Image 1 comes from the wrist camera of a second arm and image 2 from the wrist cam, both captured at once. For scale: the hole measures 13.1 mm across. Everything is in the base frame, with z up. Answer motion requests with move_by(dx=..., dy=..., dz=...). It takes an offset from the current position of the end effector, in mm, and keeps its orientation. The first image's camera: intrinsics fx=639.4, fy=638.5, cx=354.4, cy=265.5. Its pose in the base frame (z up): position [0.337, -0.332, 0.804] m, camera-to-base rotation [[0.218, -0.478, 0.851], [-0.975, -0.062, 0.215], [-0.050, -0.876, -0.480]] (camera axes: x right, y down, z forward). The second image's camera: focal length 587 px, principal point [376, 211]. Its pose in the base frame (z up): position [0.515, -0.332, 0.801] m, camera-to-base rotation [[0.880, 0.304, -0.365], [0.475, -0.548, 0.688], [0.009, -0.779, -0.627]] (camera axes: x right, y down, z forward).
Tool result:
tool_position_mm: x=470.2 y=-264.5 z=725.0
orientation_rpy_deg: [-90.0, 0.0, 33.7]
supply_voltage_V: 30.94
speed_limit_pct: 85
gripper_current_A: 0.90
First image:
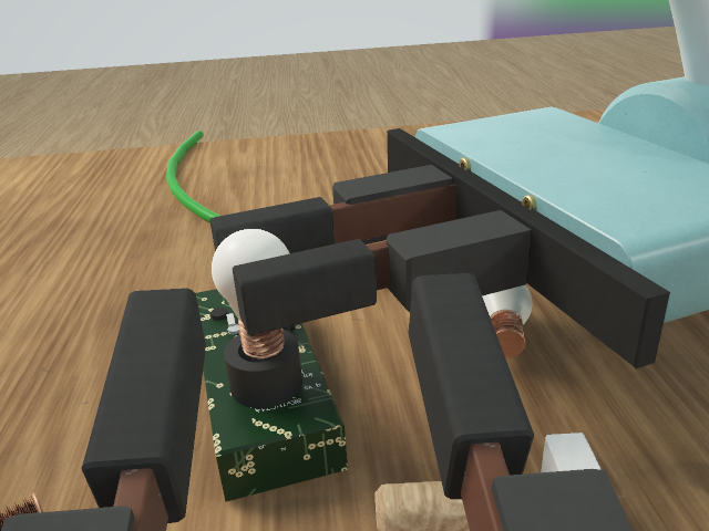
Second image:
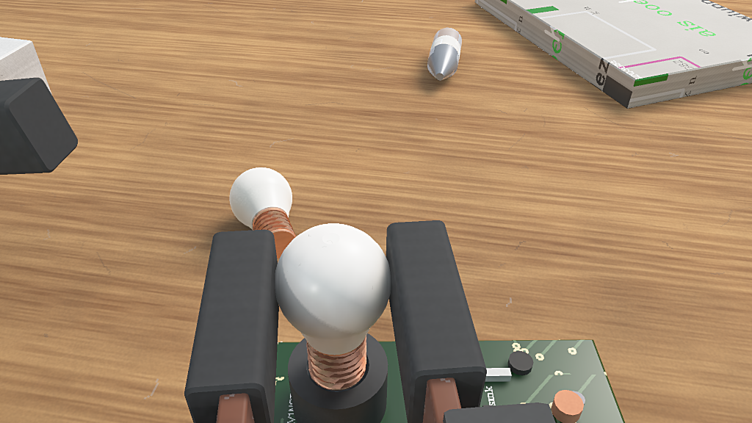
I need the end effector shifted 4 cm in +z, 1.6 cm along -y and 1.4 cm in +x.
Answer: move_by(dx=14.0, dy=-16.0, dz=40.0)

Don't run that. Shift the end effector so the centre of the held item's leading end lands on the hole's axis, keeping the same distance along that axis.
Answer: move_by(dx=-0.4, dy=0.7, dz=0.0)
